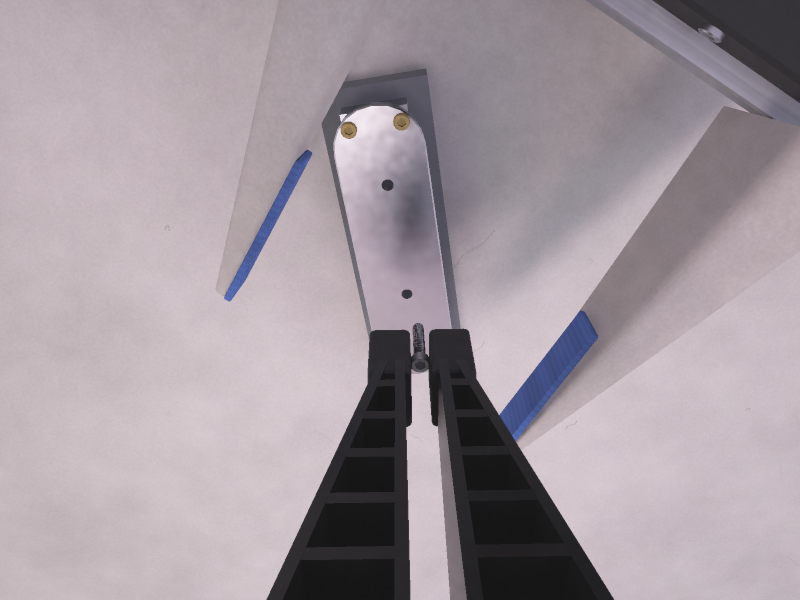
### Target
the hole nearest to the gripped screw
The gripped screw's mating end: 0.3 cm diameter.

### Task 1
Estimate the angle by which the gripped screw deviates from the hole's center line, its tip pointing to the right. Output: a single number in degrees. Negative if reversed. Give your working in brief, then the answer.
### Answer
Tip at (418, 327)
10 mm back along its center line: (419, 349)
If it were straight, that would be at (419, 349)
The difference has a component of 0.0 px to the right
At about 4.04 px/mm, that's 0.0 / 4.04 = 0.0 mm
Its back end leans asin(0.0 / 10) = 0° that way
Answer: 0
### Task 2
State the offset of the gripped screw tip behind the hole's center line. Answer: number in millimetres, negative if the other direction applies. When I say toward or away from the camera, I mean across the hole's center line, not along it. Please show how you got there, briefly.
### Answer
Tip at (418, 327), hole at (406, 294)
Gap along the axis ≈ 29.6 mm
Pushed straight in, it lands at (415, 272)
Its miss has a component of 20.8 px toward the viewer
Scale that way ≈ 2.88 px/mm
Offset = 20.8 / 2.88 = 7.2 mm
Answer: -7.2
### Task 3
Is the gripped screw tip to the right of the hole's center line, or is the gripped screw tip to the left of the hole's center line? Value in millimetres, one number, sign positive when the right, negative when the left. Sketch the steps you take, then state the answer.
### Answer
Tip at (418, 327), hole at (406, 294)
Gap along the axis ≈ 29.6 mm
Pushed straight in, it lands at (415, 272)
Its miss has a component of 9.0 px to the right
Scale that way ≈ 3.31 px/mm
Offset = 9.0 / 3.31 = 2.7 mm
Answer: +2.7
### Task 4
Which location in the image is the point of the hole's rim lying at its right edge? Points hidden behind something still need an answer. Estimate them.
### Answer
(412, 293)
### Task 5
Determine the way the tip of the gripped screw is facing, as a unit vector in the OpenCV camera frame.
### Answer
[-0.01, -0.51, 0.86]
